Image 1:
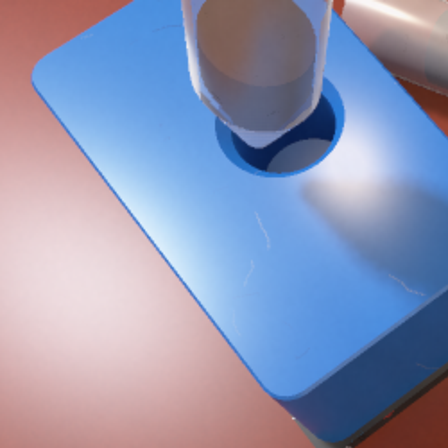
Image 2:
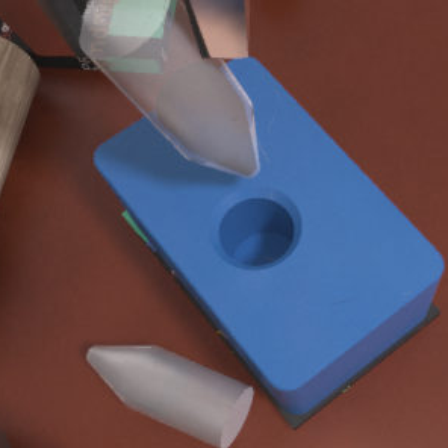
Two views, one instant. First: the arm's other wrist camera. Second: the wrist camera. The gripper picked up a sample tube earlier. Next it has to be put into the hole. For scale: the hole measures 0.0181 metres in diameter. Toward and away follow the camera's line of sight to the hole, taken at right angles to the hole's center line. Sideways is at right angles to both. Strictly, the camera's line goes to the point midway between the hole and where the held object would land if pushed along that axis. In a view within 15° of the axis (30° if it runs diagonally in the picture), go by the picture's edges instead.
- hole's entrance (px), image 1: [280, 119]

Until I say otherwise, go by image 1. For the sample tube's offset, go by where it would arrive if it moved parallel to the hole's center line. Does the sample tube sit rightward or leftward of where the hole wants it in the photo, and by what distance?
Leftward, 5 mm

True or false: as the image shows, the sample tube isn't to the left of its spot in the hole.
False
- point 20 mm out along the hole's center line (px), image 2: [240, 178]
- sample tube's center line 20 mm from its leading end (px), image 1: [257, 56]
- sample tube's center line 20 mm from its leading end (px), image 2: [202, 110]
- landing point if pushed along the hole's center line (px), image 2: [257, 192]

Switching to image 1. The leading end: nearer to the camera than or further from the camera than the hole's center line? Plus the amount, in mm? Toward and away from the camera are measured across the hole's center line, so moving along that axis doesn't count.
8 mm nearer

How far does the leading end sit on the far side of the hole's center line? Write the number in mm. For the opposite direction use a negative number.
-8
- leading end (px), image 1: [256, 135]
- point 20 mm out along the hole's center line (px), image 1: [238, 38]

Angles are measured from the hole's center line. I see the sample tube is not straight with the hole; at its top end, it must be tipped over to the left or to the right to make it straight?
It must be tipped to the left.

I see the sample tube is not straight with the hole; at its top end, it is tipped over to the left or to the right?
It is tipped to the right.
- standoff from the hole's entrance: 9 mm
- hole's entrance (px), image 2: [255, 227]
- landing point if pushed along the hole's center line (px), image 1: [275, 167]
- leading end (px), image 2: [251, 170]

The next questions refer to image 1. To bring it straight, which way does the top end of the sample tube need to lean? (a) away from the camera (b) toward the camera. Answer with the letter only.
a

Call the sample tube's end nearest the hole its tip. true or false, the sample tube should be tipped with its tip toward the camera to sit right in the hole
true
